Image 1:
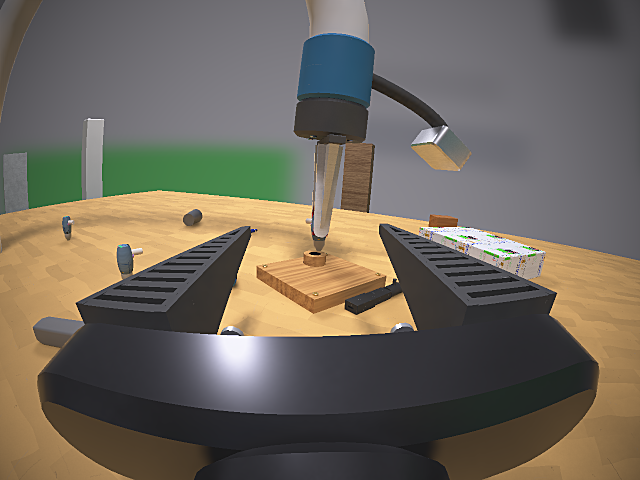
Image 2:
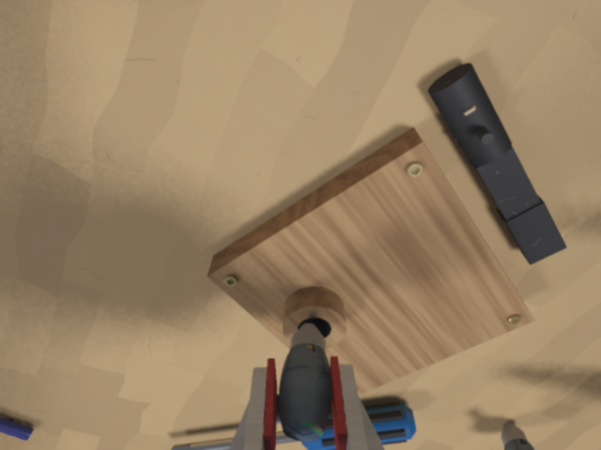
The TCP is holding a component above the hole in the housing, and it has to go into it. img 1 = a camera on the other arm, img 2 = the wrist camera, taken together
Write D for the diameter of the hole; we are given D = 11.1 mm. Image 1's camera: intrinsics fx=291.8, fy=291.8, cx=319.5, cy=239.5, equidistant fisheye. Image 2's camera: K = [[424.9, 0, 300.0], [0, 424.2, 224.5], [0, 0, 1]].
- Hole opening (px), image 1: [315, 253]
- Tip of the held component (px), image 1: [319, 250]
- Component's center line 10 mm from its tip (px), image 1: [319, 239]
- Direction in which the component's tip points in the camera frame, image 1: [0.00, 0.98, 0.19]
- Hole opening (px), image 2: [314, 329]
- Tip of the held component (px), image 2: [308, 328]
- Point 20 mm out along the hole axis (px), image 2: [315, 382]
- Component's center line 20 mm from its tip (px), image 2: [305, 385]
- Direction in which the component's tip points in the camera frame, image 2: [0.06, -0.61, 0.79]
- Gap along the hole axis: 2.8 mm
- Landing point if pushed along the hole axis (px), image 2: [308, 321]
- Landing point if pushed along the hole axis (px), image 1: [318, 253]
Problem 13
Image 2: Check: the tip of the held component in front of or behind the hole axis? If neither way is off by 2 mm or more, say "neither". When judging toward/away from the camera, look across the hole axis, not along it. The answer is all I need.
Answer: In front
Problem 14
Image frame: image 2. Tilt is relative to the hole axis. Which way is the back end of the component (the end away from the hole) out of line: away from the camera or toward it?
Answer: Away from the camera
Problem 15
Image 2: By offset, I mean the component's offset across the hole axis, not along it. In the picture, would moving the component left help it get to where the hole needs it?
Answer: No
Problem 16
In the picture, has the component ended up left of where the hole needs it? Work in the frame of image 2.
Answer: Yes
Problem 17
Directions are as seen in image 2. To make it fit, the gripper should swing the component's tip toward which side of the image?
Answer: Left
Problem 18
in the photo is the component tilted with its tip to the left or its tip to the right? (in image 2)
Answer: right
